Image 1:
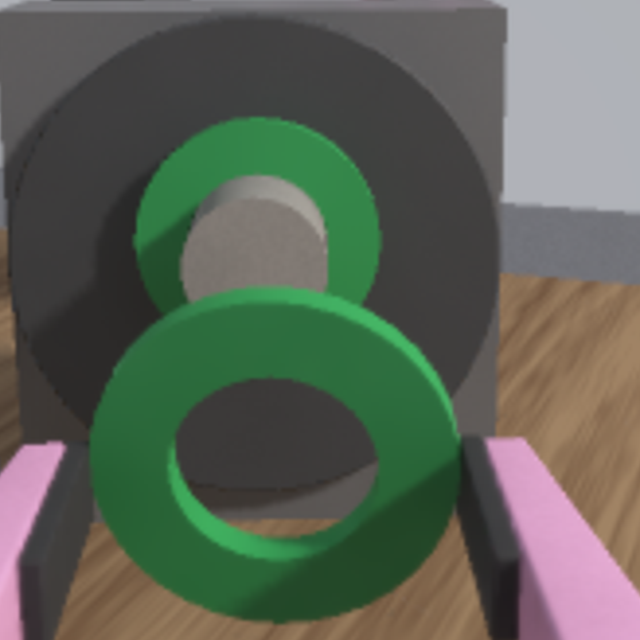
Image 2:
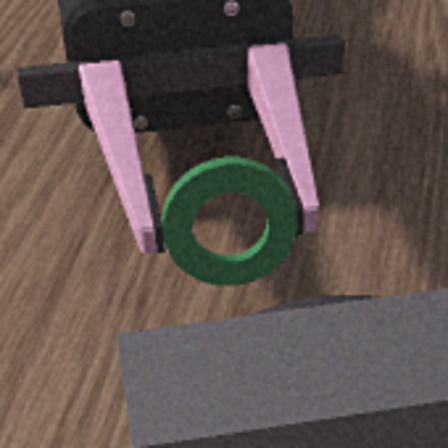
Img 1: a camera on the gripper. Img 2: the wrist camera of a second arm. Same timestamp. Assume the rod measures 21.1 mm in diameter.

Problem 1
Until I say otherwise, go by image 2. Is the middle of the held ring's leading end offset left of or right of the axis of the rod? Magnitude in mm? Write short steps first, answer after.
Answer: Leading end at (231, 228), rod at (286, 350)
Gap along the axis ≈ 54.6 mm
Pushed straight on, it lands at (270, 366)
Its miss has a component of 19.8 px left
Scale that way ≈ 4.15 px/mm
Offset = 19.8 / 4.15 = 4.8 mm
Answer: Left, 4.8 mm
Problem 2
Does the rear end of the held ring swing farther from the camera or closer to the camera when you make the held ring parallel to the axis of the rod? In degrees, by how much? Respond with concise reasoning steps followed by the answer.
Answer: Leading end at (231, 228)
10 mm back along its center line: (227, 210)
If it were straight, that would be at (224, 206)
The difference has a component of 4.3 px farther from the camera
At about 2.91 px/mm, that's 4.3 / 2.91 = 1.5 mm
Its rear end leans asin(1.5 / 10) = 9° that way, so its leading end points closer to the camera
Answer: Closer, 9 degrees
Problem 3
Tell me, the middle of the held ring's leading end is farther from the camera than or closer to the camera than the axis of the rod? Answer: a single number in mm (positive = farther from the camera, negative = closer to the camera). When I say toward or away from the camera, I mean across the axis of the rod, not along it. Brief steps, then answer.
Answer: Image 2: leading end at (231, 228), rod at (286, 350)
Image 1: leading end at (276, 450), rod at (254, 269)
Let g be the gap along the axis, d the offset away from image 2's camera, and s the offset to the right in image 2
s ≈ -4.8 mm
In image 2 it looks 36.8 mm out along the axis: 0.72 g - 0.69 d - 0.01 s = 36.8
In image 1 it looks 18.5 mm out along the axis: 0.26 g + 0.96 d - 0.08 s = 18.5
Solving: g = 54.9 mm, d = 4.0 mm
Answer: 4.0
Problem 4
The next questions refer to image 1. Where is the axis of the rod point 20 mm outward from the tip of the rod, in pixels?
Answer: (250, 310)
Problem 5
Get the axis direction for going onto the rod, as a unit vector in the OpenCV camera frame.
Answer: [-0.03, -0.25, 0.97]
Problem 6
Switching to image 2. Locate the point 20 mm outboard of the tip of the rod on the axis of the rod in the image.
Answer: (269, 295)
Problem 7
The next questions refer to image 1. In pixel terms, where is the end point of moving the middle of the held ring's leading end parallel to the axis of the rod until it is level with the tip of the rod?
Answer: (282, 301)
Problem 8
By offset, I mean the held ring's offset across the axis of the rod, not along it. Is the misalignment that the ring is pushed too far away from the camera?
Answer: Yes
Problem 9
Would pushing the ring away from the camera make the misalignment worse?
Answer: Yes
